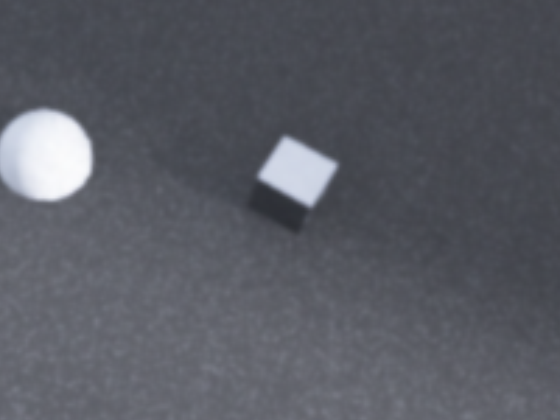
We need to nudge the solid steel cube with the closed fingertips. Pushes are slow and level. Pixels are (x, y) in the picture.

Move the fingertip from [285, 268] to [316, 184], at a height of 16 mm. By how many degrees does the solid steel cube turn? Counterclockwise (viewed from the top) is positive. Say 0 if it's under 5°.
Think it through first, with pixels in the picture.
In the picture, it goes mostly up.
The center of mass is at [291, 185]. Projected to the push's height, it's at [294, 178].
The push's line passes right of the center of mass.
Pushing up, right of the center of mass, turns it counterclockwise.
Answer: 49
